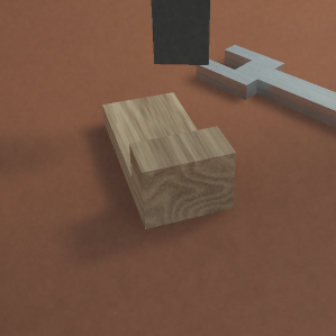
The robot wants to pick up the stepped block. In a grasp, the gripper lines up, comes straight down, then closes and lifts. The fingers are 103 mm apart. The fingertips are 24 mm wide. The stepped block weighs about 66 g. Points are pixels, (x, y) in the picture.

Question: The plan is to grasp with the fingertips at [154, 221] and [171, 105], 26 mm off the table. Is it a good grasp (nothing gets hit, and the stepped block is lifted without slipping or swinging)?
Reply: Yes
